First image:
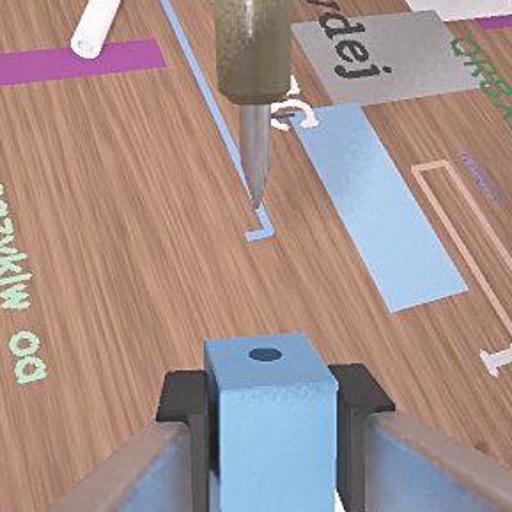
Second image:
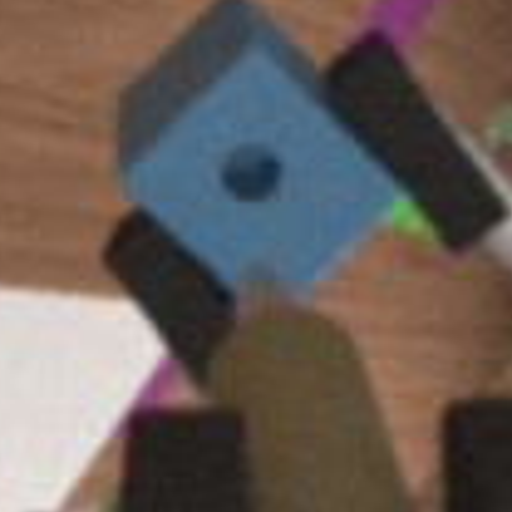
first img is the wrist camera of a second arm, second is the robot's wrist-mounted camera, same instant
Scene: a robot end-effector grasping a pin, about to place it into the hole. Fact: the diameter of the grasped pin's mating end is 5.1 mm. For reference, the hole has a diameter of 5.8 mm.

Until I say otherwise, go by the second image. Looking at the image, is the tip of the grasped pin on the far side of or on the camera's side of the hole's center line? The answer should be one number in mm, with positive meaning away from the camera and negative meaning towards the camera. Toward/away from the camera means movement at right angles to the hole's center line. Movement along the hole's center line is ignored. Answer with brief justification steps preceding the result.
The second image: tip at (255, 265), hole at (250, 173)
The first image: tip at (256, 208), hole at (265, 354)
Let g be the gap along the axis, d the offset away from the second image's camera, and s the offset to the right in the second image
s ≈ -1.5 mm
In the second image it looks 7.3 mm out along the axis: 0.28 g + 0.96 d + 0.01 s = 7.3
In the first image it looks 23.2 mm out along the axis: 0.92 g - 0.37 d - 0.13 s = 23.2
Solving: g = 25.1 mm, d = 0.3 mm
So: 0.3

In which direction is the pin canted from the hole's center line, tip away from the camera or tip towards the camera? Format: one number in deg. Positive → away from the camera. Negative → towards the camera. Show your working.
Tip at (255, 265)
30 mm back along its center line: (306, 452)
If it were straight, that would be at (287, 405)
The difference has a component of 51.8 px away from the camera
At about 14.04 px/mm, that's 51.8 / 14.04 = 3.7 mm
Its rear end leans asin(3.7 / 30) = 7° that way, so its tip points towards the camera
So: -7

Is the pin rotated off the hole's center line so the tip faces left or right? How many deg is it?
1° left

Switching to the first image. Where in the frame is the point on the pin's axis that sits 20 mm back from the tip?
(254, 85)

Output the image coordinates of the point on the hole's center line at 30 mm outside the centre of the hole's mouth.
(266, 179)

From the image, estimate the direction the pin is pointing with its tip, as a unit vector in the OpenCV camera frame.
[0.02, 0.95, 0.30]

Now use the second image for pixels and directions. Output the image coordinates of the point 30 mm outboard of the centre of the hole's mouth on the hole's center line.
(276, 274)

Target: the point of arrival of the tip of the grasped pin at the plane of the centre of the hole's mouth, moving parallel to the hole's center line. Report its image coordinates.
(236, 181)

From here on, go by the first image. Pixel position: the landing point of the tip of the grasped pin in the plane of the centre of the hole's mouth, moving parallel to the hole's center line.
(255, 354)

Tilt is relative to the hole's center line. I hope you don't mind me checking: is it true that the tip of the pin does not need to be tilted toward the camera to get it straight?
No

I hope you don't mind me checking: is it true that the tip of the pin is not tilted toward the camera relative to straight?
Yes
